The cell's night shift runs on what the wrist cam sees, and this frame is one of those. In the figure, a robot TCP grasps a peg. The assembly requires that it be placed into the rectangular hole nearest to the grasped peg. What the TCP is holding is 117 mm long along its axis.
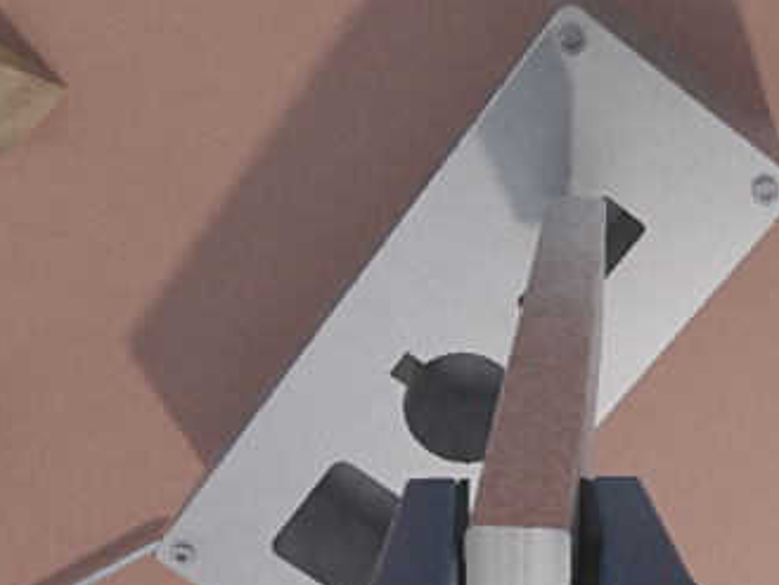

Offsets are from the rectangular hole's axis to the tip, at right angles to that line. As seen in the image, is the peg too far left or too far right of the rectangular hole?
Too far left
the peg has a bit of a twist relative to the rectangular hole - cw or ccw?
ccw
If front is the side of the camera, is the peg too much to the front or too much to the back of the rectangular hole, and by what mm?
Too much to the front, 5.6 mm.
